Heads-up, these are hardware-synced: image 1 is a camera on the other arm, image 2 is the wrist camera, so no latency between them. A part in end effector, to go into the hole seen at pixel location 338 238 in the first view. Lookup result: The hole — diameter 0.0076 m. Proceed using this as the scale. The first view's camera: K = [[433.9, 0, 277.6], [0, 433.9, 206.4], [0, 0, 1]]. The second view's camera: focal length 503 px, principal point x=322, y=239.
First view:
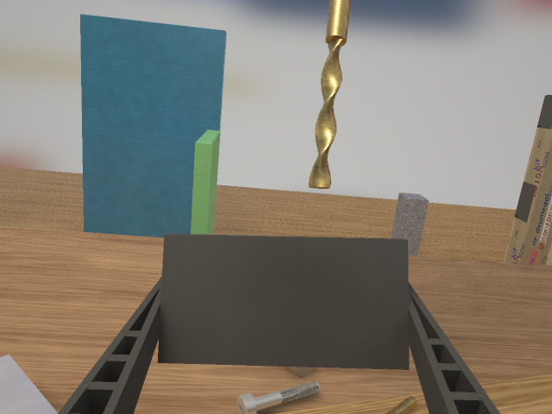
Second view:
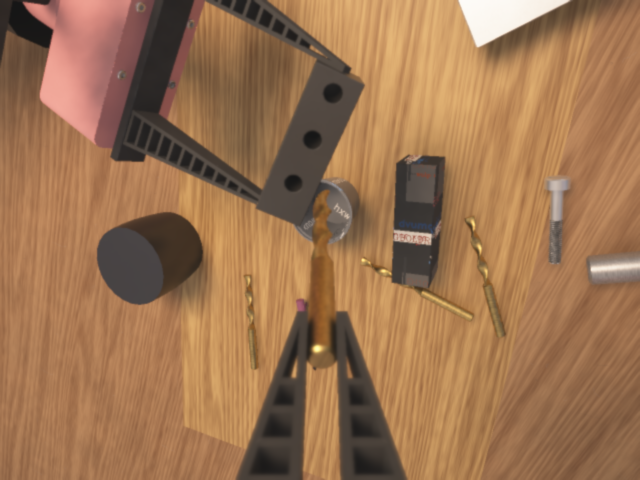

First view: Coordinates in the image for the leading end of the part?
x=319, y=187
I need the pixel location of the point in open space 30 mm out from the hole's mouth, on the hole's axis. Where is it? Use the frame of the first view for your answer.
x=339, y=138
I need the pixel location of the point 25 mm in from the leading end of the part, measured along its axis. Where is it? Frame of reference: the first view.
x=327, y=113
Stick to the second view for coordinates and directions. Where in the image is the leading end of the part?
x=322, y=195
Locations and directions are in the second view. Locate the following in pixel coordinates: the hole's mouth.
x=293, y=183
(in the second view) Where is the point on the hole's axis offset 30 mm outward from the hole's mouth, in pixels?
x=289, y=207
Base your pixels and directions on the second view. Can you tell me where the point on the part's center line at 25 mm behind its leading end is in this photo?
x=322, y=225
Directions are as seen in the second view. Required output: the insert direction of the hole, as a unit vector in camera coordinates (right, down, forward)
[0.00, -0.39, 0.92]
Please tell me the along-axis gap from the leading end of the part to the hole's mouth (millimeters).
16.7
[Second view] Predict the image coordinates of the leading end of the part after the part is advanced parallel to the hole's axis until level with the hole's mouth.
x=322, y=183
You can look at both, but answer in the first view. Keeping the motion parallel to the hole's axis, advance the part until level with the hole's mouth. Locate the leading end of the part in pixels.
x=318, y=239
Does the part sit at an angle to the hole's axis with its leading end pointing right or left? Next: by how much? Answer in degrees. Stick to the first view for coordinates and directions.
6° left
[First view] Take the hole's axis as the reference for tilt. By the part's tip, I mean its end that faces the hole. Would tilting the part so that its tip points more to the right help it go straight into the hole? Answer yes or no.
yes
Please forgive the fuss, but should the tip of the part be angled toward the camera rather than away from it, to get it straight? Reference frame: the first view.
No
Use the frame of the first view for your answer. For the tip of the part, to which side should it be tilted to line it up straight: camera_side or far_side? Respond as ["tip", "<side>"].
["tip", "far_side"]
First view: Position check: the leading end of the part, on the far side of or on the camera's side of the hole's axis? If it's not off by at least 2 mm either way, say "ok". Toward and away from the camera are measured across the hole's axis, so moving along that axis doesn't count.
far side
